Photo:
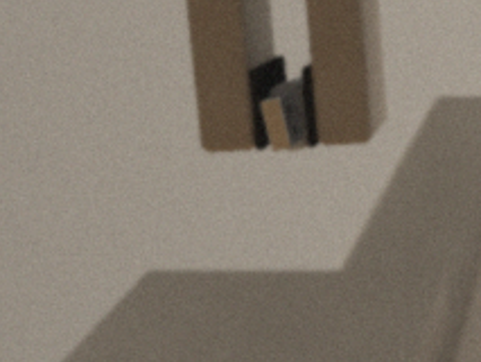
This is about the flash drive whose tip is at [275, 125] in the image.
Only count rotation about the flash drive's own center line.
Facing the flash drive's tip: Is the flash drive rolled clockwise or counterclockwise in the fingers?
Counterclockwise
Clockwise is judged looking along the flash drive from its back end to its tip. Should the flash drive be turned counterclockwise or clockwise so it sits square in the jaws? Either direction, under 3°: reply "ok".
Counterclockwise
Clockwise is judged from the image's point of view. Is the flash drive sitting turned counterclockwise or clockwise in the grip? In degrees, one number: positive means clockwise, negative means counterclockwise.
-10
